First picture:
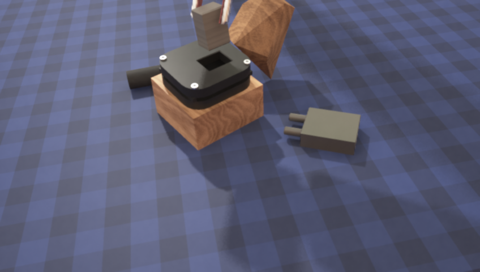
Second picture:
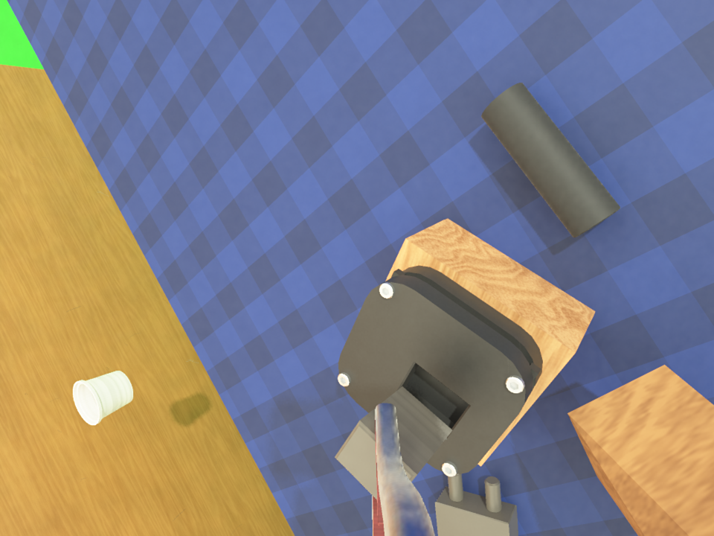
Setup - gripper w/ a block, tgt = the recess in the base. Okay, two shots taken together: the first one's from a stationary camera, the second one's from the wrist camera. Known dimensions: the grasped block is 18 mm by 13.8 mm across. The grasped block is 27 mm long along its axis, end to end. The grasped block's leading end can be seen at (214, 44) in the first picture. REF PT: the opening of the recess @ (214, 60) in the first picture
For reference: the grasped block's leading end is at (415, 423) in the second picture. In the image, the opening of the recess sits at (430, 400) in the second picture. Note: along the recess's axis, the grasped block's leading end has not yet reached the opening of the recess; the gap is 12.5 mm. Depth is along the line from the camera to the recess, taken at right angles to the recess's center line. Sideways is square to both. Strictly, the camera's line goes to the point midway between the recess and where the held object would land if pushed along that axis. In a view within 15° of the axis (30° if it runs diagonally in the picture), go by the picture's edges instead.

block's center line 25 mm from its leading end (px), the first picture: (208, 9)
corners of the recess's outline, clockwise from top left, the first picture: (196, 60), (219, 50), (232, 60), (209, 70)
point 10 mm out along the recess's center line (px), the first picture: (213, 48)
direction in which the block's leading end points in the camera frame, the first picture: [0.14, 0.80, 0.58]
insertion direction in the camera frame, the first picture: [0.00, 0.71, 0.70]
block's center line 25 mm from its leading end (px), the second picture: (375, 463)
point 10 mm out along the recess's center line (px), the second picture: (415, 417)
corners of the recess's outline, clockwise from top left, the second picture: (414, 363), (468, 405), (445, 437), (395, 395)
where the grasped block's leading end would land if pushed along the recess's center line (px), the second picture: (434, 401)
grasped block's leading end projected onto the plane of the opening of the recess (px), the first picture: (215, 59)

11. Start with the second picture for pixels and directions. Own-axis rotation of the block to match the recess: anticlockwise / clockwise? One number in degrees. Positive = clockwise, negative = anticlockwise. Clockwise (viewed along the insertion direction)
-2

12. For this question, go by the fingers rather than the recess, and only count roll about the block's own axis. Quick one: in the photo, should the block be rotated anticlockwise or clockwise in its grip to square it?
It should be rotated anticlockwise in its grip.

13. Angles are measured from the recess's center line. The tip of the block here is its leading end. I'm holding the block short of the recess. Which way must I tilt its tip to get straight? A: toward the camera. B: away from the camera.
A

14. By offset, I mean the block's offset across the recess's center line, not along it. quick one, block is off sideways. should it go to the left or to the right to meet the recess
to the left

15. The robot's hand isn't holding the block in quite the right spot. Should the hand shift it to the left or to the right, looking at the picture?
It should shift it to the left.

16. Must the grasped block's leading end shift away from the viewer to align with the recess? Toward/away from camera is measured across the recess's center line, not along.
yes

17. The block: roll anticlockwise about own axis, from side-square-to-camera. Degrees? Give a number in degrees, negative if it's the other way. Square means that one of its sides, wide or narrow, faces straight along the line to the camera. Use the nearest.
6
